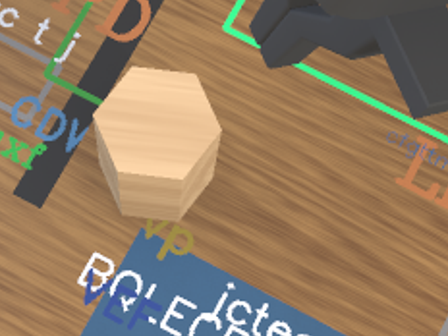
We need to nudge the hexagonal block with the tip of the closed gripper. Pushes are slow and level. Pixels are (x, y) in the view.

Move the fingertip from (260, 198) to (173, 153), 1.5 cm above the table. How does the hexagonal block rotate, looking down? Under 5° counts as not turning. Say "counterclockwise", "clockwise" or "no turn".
counterclockwise
